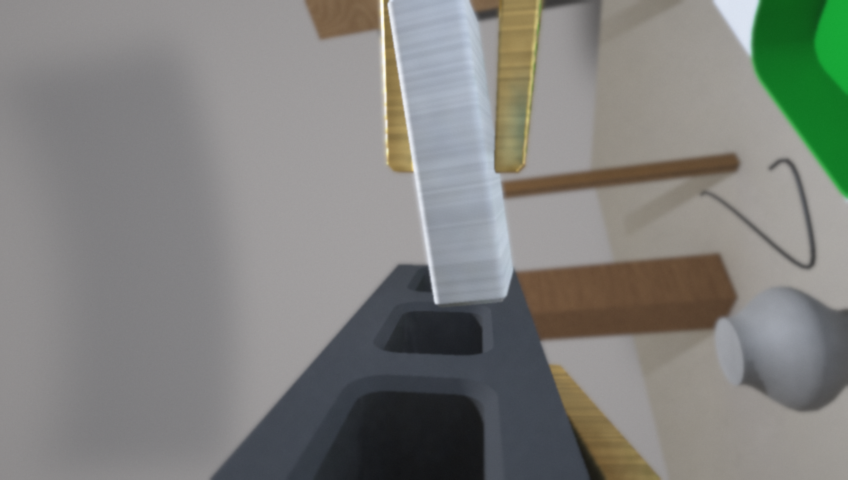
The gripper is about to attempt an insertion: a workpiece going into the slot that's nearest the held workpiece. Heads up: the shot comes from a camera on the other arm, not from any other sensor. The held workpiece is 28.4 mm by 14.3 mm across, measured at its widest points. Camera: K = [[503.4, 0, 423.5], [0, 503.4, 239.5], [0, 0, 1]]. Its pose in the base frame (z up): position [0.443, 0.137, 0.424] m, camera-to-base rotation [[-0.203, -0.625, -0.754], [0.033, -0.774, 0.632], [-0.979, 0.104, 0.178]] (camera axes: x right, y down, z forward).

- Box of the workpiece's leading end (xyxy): [440, 273, 509, 307]

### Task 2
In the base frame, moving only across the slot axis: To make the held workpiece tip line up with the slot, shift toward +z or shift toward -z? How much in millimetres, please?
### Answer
+z, 9 mm

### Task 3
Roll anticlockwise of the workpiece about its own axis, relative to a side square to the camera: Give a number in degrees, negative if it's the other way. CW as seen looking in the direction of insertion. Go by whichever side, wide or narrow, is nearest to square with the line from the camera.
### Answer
-9
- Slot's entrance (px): (437, 323)

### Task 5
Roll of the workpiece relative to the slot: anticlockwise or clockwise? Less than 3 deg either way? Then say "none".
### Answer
Clockwise
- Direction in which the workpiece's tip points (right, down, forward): [0.15, 0.98, 0.11]
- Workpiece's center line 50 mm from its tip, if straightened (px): (482, 53)

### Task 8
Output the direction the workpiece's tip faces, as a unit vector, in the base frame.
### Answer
[-0.73, -0.69, -0.03]

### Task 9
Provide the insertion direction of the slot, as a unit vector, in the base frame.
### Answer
[-0.72, -0.68, 0.13]
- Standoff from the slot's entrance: 9 mm

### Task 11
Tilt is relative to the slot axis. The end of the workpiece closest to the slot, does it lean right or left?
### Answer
It leans right.

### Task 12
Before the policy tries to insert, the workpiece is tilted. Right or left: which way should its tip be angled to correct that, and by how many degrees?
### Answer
Left, 9 degrees
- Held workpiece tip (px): (478, 288)

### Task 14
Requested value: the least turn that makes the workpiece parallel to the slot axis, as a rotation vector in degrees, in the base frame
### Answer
[-6, 7, 0]

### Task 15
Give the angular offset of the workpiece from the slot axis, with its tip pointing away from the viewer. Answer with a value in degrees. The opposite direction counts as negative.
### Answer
-1
